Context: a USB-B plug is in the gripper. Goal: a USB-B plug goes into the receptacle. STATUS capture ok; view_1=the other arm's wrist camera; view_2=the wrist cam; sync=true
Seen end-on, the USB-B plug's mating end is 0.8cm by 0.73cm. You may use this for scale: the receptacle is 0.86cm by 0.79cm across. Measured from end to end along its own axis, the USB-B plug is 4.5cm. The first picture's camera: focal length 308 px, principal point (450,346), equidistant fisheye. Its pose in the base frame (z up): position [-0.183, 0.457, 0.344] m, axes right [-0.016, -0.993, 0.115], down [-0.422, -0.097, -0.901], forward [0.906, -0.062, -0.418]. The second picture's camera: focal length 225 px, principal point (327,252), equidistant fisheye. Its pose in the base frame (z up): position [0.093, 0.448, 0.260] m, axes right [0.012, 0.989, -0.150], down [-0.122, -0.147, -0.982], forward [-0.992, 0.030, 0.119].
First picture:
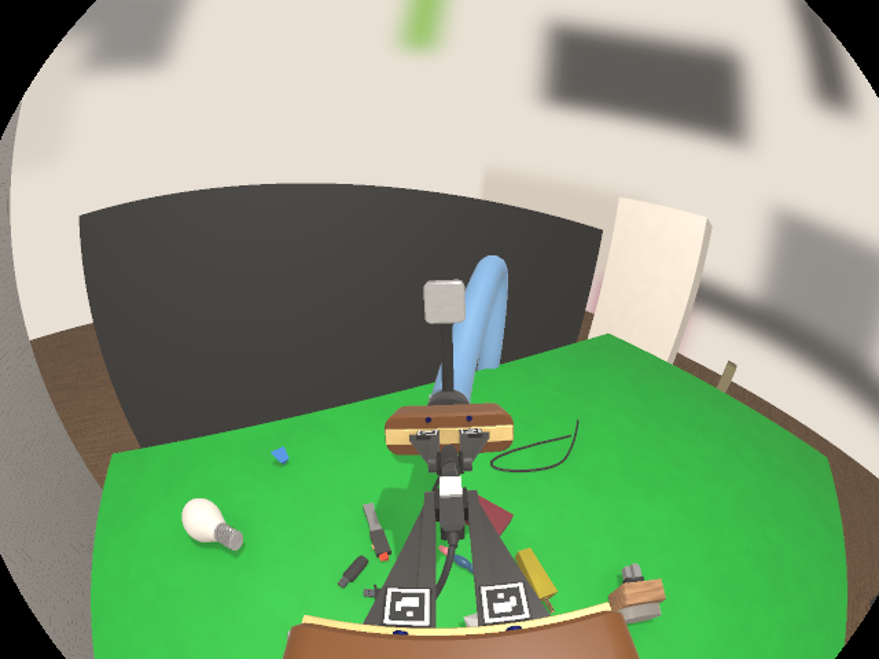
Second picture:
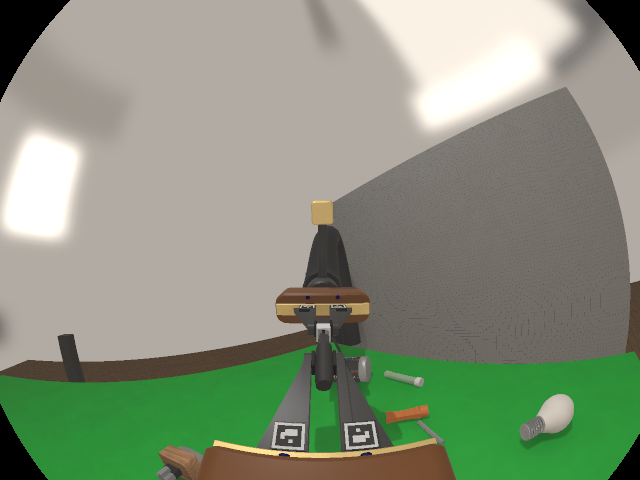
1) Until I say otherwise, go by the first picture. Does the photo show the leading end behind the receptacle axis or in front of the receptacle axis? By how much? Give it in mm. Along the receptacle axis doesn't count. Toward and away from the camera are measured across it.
0 mm
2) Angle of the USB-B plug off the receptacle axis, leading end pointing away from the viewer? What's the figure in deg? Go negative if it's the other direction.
-21
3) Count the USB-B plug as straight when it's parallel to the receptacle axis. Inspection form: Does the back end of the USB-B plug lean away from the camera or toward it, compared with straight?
The back end leans 21° away from the camera.
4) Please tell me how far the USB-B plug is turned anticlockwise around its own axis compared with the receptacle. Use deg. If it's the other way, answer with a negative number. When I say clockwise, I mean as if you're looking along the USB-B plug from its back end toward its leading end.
-13
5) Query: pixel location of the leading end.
(450,477)
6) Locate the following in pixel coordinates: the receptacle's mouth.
(450,484)
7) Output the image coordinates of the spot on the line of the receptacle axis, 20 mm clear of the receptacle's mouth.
(449,460)
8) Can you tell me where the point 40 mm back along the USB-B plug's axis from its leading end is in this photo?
(449,454)
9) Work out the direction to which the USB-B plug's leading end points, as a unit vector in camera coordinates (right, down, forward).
[0.01, -0.04, -1.00]
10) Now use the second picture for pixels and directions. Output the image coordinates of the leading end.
(323,337)
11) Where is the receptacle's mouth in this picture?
(323,335)
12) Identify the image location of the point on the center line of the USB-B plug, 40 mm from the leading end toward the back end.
(324,379)
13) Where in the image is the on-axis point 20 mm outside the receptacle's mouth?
(323,344)
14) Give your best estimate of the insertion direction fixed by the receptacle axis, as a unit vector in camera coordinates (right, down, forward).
[-0.03, 0.02, 1.00]
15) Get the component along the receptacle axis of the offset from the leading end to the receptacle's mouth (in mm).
5 mm
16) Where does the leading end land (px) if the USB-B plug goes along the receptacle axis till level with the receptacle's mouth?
(323,335)
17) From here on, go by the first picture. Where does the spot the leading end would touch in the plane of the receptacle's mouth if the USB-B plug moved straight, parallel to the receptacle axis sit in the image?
(450,484)
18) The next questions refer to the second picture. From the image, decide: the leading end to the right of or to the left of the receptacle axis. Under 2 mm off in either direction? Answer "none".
none
